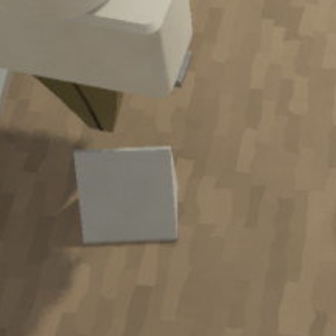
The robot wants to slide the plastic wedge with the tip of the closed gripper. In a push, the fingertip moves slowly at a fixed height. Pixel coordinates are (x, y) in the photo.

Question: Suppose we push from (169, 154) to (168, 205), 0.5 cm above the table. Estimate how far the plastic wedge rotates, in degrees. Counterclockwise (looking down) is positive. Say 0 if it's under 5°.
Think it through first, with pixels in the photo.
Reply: In the photo, it goes mostly down.
The center of mass is at (128, 193). Projected to the push's height, it's at (131, 202).
The push's line passes right of the center of mass.
Pushing down, right of the center of mass, turns it clockwise.
Answer: -36
